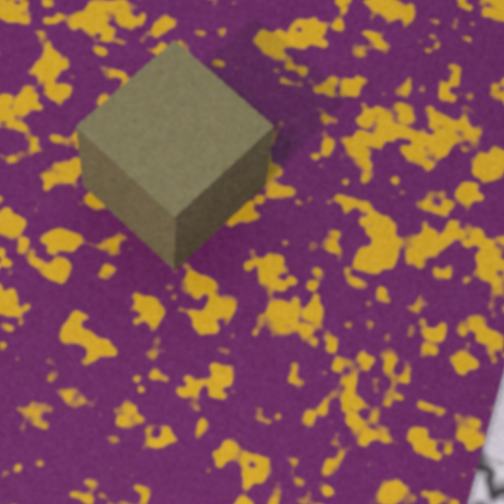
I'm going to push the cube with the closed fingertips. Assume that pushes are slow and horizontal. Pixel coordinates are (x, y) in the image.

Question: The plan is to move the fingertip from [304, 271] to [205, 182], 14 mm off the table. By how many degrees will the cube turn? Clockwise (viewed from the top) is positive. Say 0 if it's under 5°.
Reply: 0
